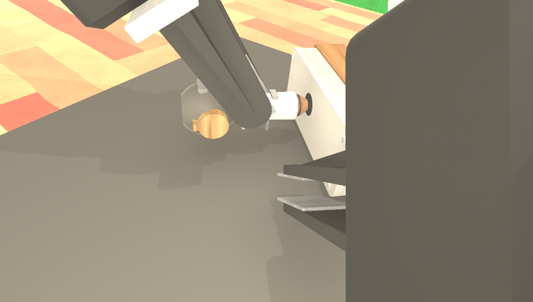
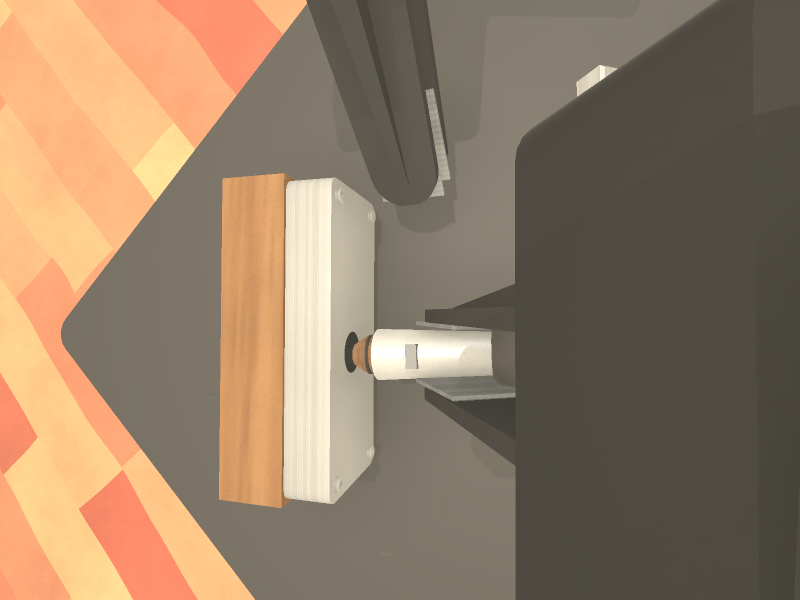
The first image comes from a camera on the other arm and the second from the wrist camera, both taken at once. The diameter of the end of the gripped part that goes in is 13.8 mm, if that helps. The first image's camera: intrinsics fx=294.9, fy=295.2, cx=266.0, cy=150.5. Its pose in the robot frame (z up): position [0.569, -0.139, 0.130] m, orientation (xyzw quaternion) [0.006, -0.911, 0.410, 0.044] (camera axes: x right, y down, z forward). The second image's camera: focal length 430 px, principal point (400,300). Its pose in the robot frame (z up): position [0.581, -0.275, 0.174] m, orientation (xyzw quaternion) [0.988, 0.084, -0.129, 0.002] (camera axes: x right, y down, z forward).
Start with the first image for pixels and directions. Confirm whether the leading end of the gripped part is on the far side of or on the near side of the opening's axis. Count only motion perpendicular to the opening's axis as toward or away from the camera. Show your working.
The first image: tip at (305,104), opening at (308,104)
The second image: tip at (356,354), opening at (352,352)
Let g be the gap along the axis, d the offset away from the first image's camera, and s the offset downward in the first image
s ≈ 0.3 mm
In the first image it looks 1.6 mm out along the axis: 0.94 g + 0.34 d = 1.6
In the second image it looks 0.8 mm across the axis (down is positive): 0.77 d - 0.64 s = 0.8
Solving: g = 1.2 mm, d = 1.3 mm
=> far side
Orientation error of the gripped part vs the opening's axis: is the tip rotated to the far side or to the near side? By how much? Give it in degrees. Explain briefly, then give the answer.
If it were straight, the gripped part would be seen about 70° from end-on
It's seen about 68° from end-on
Its rear end leans 70 - 68 = 2° to the near side, so its tip points to the far side
=> far side, 2°
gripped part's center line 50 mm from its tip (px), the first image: (228,107)
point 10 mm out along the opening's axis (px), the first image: (293,104)
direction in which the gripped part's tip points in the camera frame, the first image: [0.97, -0.07, 0.25]
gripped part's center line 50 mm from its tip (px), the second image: (499,353)
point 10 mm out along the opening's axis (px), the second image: (378,352)
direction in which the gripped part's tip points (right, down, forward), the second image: [-0.96, 0.04, 0.28]
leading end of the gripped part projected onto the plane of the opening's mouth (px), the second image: (353,354)
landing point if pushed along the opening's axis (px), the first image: (307,104)
